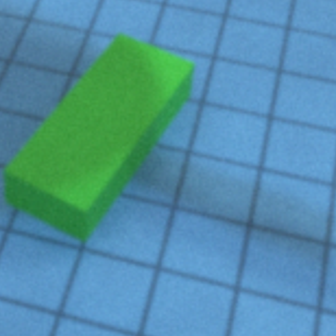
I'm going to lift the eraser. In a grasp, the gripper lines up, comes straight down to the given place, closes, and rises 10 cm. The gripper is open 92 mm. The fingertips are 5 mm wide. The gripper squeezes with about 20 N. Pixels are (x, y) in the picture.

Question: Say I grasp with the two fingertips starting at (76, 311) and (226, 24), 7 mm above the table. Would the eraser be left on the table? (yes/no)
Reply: yes
